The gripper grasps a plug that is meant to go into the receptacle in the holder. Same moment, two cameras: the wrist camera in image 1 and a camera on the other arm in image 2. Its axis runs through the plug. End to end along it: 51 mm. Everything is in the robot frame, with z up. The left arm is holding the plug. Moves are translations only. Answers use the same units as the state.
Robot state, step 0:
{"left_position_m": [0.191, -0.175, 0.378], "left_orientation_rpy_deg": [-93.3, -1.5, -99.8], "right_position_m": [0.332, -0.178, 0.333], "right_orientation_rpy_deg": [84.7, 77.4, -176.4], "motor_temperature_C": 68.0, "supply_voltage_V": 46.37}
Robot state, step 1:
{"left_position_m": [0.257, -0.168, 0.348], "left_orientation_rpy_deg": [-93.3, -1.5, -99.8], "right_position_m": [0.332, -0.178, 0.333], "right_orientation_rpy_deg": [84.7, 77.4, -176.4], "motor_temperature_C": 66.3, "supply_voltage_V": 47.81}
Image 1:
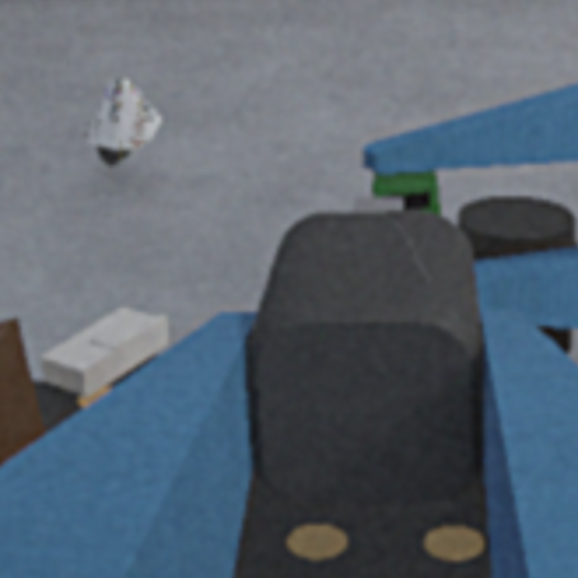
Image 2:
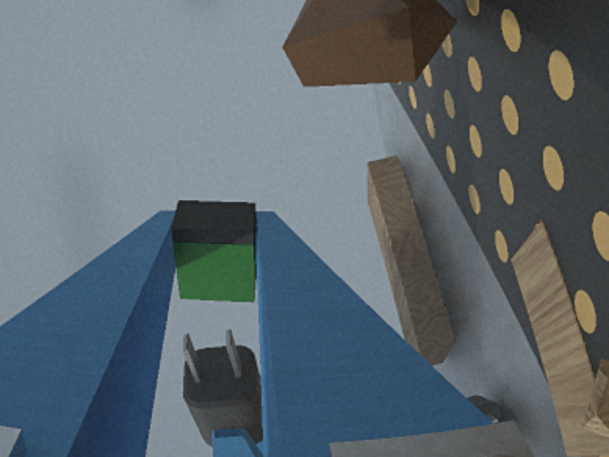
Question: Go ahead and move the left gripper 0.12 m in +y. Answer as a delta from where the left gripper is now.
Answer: [0.000, 0.120, 0.000]
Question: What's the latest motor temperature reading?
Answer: 66.3 C
